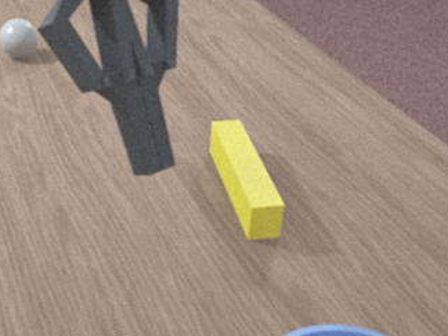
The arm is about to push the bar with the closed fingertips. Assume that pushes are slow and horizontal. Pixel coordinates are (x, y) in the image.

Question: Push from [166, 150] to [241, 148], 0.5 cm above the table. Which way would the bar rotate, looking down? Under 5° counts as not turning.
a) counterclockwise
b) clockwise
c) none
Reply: b
